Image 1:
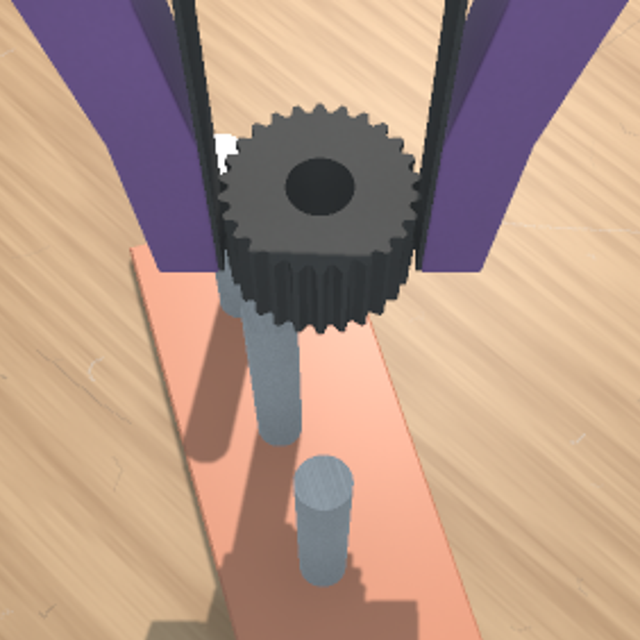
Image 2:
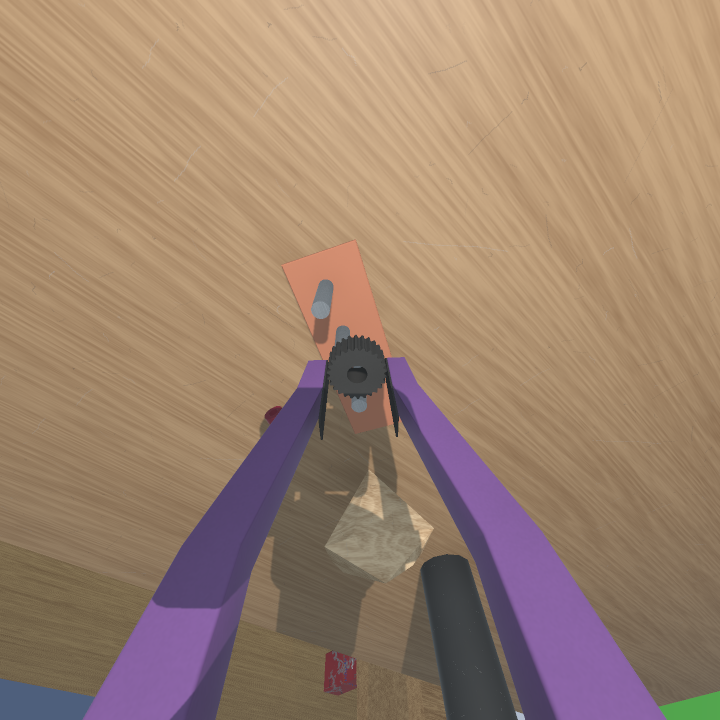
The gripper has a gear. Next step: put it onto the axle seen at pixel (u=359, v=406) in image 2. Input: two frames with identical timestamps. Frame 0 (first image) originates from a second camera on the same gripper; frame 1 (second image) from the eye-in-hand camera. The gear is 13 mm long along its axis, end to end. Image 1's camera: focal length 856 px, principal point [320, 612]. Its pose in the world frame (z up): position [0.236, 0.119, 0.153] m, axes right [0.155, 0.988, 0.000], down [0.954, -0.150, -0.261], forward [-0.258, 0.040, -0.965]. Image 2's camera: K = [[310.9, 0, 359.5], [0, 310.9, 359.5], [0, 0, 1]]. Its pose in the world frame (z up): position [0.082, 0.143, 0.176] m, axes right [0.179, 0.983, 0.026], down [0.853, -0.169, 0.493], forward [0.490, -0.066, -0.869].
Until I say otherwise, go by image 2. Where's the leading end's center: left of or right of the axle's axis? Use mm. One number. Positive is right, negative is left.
-0.4

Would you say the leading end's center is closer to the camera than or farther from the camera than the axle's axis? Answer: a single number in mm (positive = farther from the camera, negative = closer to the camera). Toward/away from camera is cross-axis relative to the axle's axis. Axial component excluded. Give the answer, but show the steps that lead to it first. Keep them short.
Image 2: leading end at [356, 359], axle at [359, 406]
Image 1: leading end at [320, 254], axle at [323, 482]
Let g be the gap along the axis, d the offset away from image 2's camera, and s the offset to the right in image 2
s ≈ -0.4 mm
In image 2 it looks -21.9 mm out along the axis: 0.62 g + 0.79 d = -21.9
In image 1 it looks 32.7 mm out along the axis: 0.4 g - 0.92 d + 0.01 s = 32.7
Solving: g = 6.4 mm, d = -32.8 mm
Final answer: -32.8
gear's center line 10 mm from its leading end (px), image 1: [320, 204]
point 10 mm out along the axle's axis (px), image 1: [323, 451]
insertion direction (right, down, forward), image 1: [0.00, 0.26, 0.97]
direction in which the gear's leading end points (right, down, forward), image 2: [-0.03, -0.49, 0.87]
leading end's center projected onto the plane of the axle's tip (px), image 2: [356, 353]
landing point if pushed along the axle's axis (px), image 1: [320, 282]
